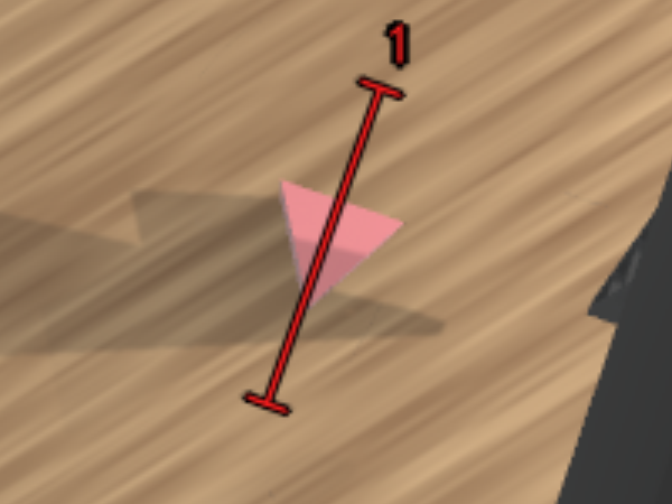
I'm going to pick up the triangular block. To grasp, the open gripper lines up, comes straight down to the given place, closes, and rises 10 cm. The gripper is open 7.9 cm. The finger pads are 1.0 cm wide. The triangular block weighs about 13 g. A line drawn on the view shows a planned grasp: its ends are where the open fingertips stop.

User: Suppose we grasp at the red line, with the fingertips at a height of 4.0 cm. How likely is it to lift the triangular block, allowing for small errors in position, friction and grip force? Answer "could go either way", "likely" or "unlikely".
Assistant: unlikely
